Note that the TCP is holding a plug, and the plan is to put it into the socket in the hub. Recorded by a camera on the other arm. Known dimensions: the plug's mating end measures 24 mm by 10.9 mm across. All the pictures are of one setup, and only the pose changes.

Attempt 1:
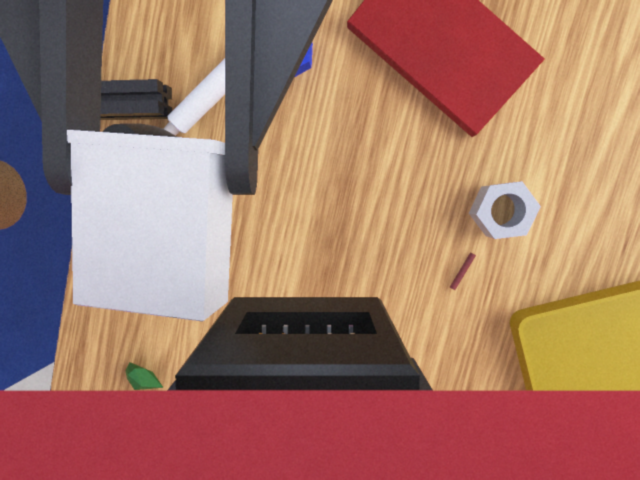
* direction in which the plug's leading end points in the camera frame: [-0.08, 0.99, 0.15]

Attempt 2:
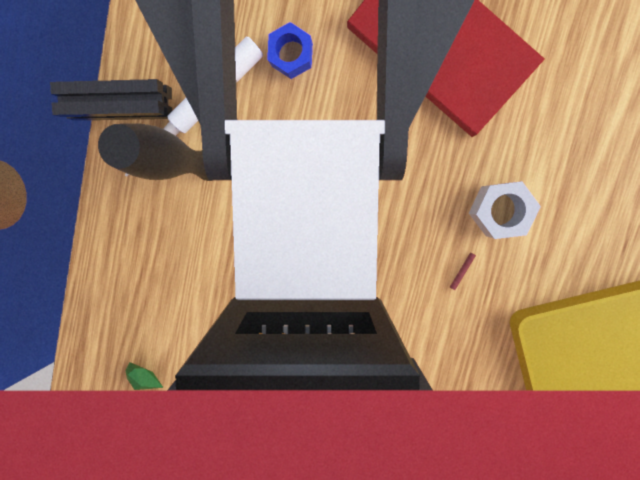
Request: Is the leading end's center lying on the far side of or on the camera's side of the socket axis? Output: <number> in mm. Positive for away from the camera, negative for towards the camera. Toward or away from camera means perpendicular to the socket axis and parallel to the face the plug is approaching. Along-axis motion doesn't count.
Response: 0.0
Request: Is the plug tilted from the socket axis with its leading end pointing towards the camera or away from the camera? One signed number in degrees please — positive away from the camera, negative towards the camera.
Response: 0
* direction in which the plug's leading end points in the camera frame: [0.00, 0.99, 0.15]

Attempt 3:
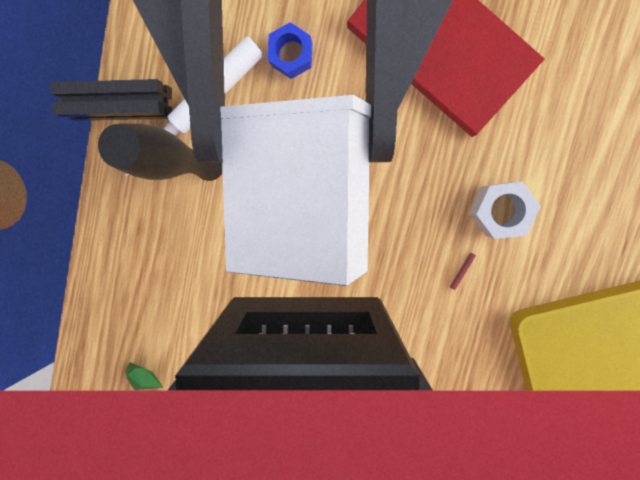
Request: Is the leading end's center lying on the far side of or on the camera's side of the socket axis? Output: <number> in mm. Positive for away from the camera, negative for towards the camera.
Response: 1.5
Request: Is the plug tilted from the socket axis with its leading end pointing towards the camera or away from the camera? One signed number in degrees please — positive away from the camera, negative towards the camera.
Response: 0
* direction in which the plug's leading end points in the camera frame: [0.00, 0.99, 0.15]

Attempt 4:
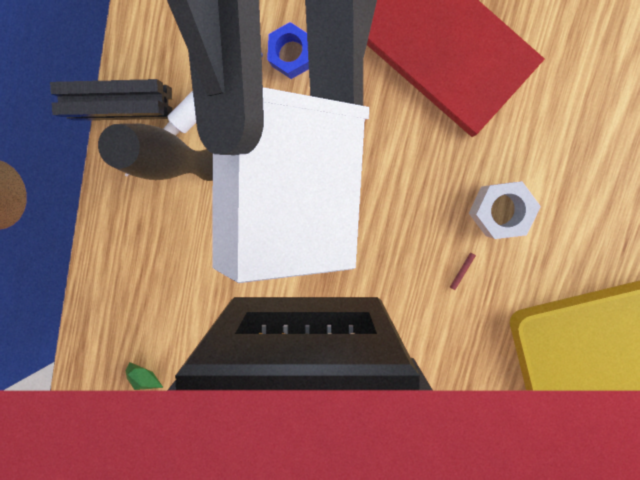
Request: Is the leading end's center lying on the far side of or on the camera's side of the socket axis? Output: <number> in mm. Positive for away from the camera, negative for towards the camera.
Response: 0.6
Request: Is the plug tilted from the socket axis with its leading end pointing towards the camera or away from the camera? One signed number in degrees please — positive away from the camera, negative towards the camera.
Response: 0
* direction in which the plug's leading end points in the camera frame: [-0.05, 0.99, 0.15]

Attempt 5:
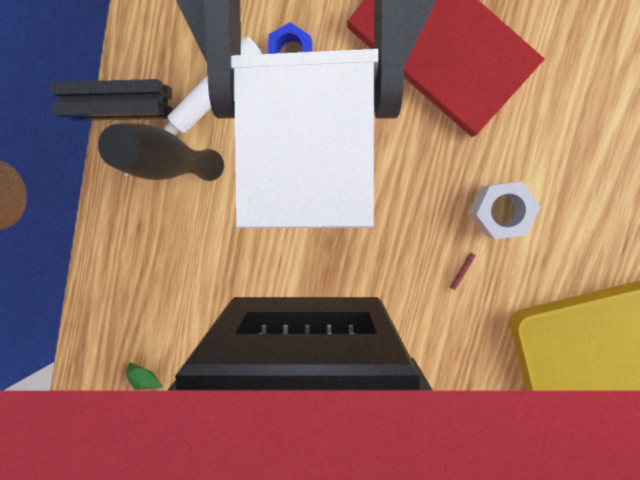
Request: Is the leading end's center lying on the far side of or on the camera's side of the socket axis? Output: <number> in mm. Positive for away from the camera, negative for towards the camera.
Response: 2.7
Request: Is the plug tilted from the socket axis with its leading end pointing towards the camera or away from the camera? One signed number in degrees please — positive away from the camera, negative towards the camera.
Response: -6
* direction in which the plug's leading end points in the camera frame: [0.00, 1.00, 0.04]

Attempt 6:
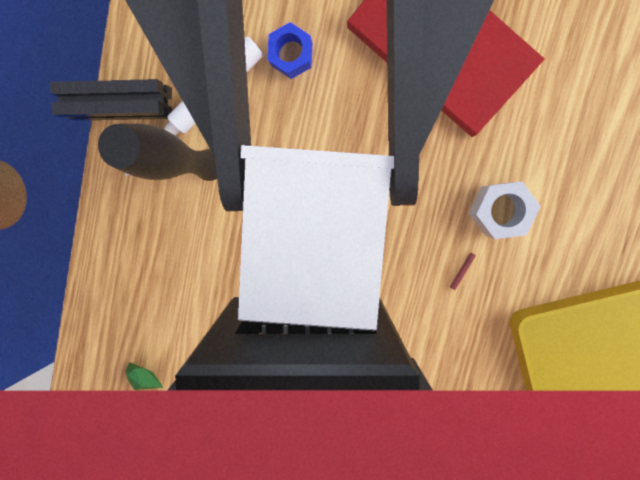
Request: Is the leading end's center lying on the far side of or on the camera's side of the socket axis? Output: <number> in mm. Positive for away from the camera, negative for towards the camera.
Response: 0.0
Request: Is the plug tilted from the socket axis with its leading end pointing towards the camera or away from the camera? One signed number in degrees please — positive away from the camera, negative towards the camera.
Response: -2
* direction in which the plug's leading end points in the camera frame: [-0.07, 0.99, 0.12]

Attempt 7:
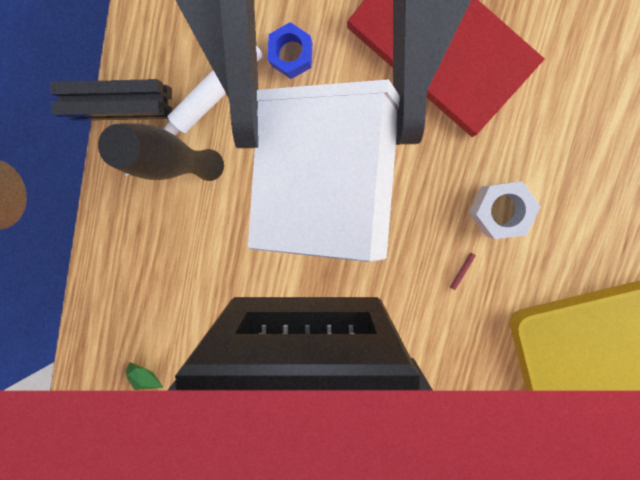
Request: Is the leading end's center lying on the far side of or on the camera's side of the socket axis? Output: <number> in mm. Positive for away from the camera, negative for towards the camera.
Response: 2.9
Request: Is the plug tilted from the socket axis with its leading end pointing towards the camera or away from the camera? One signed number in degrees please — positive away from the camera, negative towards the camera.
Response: -7
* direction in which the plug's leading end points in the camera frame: [-0.08, 1.00, 0.03]

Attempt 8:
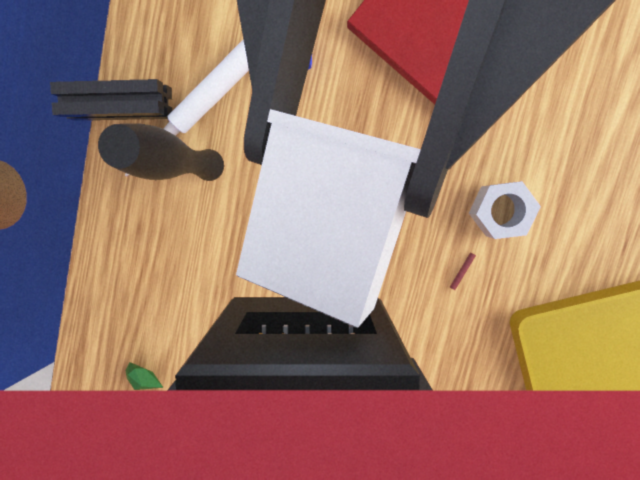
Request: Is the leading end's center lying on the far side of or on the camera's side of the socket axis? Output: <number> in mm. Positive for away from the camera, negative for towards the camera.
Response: 0.0
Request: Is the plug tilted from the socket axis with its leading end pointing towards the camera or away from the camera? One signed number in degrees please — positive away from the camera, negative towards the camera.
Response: 6
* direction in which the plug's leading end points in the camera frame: [-0.26, 0.94, 0.23]
